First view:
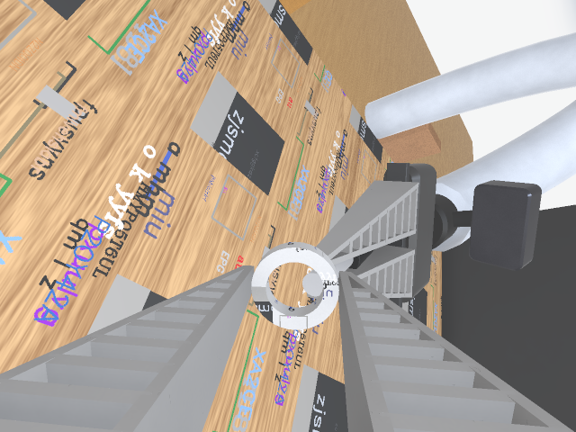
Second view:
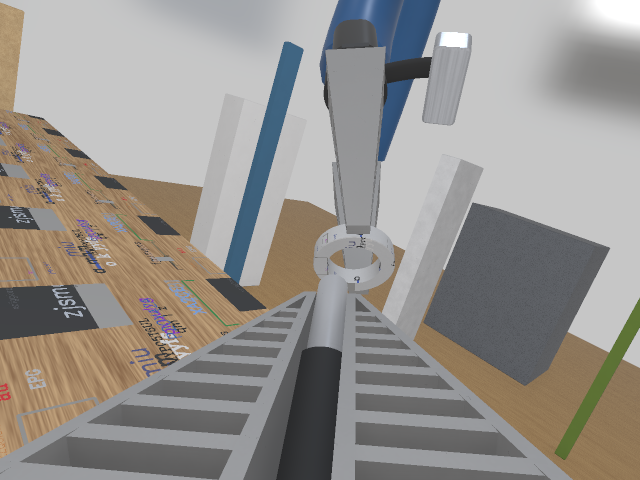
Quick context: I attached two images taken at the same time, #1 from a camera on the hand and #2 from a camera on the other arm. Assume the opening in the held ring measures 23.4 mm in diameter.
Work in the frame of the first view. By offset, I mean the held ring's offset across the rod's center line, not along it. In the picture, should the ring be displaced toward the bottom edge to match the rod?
Yes
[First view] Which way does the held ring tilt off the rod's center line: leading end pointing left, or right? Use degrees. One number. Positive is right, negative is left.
-21
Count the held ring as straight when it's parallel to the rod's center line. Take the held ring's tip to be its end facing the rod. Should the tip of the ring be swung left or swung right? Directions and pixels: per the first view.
It should be swung right.
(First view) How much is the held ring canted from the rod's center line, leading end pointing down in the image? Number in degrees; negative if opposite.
-2
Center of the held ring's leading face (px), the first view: (296, 281)
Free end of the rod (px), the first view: (313, 284)
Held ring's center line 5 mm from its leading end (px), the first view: (295, 286)
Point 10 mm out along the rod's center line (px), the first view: (305, 292)
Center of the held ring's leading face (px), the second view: (353, 266)
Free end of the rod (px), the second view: (333, 287)
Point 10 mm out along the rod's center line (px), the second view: (334, 274)
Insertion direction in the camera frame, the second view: [-0.09, 0.41, -0.91]
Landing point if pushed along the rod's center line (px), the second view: (353, 288)
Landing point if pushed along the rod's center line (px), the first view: (312, 268)
